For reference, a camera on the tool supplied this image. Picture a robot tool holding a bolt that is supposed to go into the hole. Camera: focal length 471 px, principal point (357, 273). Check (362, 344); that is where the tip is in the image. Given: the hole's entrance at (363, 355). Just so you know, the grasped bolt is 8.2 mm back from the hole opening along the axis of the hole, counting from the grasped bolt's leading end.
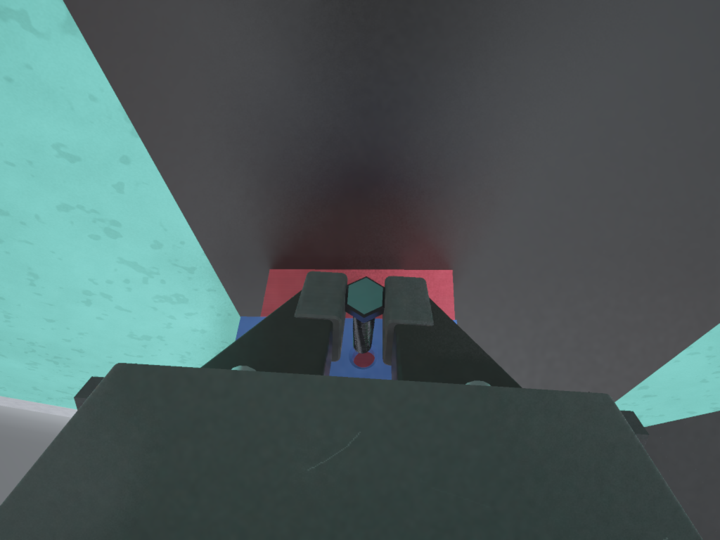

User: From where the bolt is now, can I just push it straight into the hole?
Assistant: No. Tilt the bolt's tail end 4 degrees left and 8 degrees to the far side, pivoting on its tip. Then guide it straight in.
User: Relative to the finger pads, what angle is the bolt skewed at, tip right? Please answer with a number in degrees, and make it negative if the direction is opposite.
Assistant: 0
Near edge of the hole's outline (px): (365, 365)
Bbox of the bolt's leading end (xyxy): [353, 336, 371, 353]
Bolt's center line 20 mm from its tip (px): (363, 323)
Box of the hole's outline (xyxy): [352, 344, 374, 366]
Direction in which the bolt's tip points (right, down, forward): [-0.01, 0.43, 0.90]
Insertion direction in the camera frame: [0.09, 0.54, 0.84]
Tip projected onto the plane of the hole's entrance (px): (364, 355)
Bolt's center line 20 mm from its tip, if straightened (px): (356, 315)
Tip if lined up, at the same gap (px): (361, 345)
